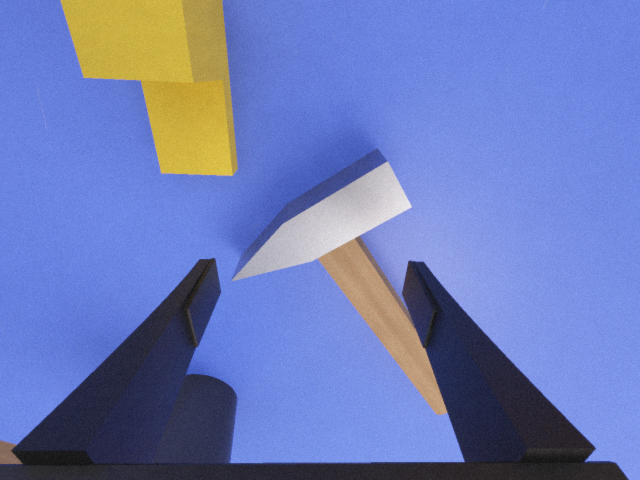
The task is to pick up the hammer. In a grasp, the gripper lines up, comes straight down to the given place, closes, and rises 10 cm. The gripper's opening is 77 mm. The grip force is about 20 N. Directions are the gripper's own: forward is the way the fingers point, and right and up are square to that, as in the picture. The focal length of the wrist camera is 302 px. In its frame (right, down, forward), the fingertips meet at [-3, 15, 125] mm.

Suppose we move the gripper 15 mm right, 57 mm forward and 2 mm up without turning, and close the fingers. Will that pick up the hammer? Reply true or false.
false

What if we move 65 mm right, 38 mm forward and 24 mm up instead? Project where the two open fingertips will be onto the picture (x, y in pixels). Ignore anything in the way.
[367, 189] and [523, 192]
